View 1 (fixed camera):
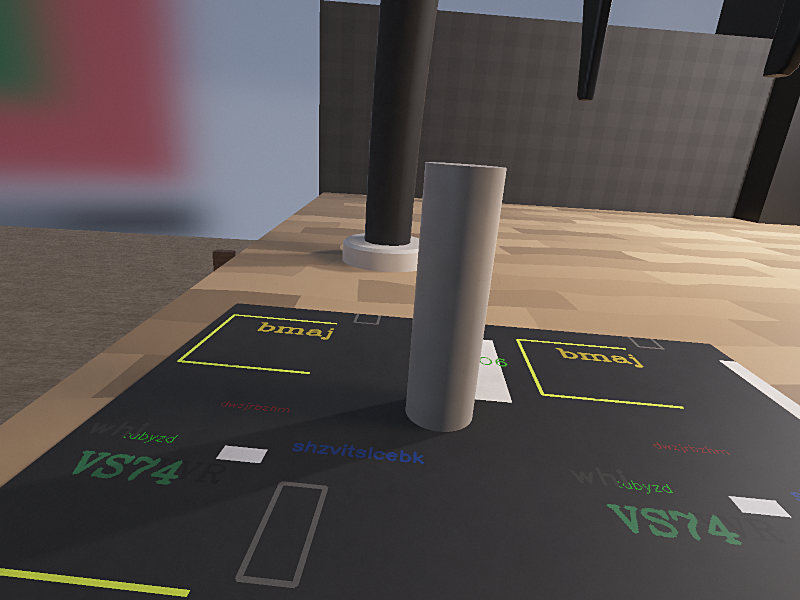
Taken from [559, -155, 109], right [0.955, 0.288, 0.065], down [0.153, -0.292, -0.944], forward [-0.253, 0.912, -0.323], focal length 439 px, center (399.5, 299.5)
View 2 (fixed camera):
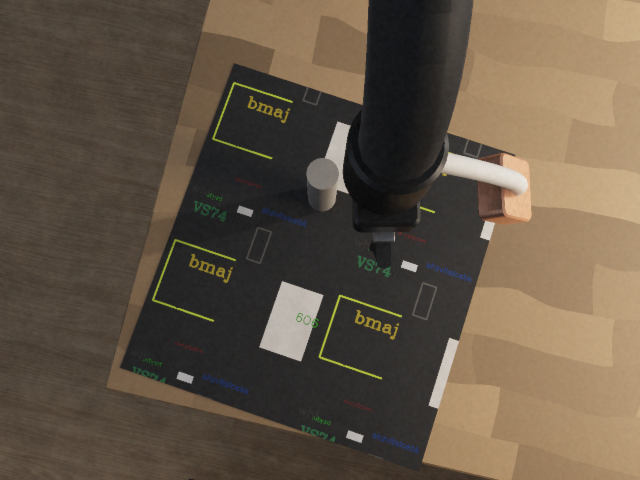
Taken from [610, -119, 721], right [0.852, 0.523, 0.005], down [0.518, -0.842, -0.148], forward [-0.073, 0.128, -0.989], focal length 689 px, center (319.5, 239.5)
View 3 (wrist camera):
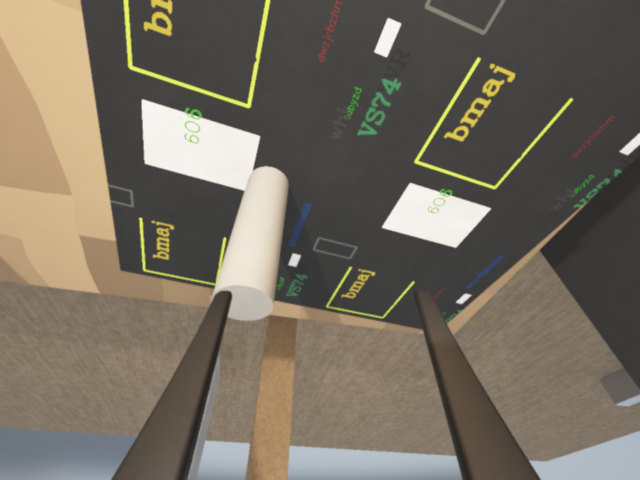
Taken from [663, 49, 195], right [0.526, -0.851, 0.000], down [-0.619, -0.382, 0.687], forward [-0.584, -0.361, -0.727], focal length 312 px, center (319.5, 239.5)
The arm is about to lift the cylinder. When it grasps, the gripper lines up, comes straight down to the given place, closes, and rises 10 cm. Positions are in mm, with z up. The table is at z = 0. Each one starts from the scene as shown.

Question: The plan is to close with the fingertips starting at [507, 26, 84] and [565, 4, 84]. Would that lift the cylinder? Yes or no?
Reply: Yes

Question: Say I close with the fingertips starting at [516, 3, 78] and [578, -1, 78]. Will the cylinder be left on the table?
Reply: Yes

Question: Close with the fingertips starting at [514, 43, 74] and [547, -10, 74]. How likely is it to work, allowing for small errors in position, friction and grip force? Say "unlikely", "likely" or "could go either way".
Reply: likely
